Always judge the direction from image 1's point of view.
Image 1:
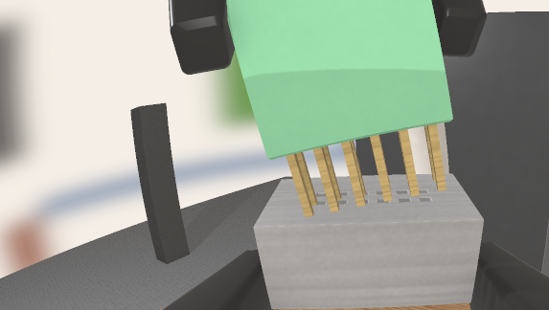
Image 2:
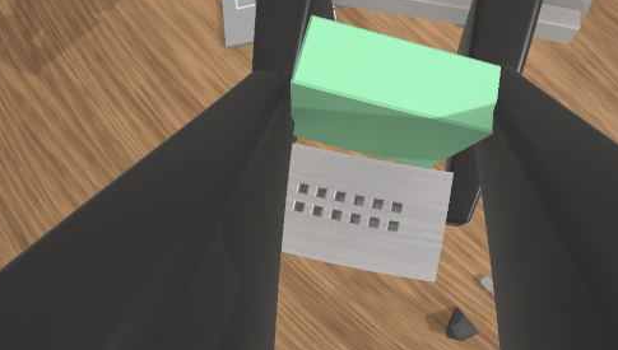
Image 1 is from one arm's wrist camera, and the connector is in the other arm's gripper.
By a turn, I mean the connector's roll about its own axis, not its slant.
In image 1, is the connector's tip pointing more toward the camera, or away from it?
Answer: Away

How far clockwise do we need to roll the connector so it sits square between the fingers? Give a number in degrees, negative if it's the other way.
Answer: -13

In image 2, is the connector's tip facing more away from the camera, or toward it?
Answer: Away
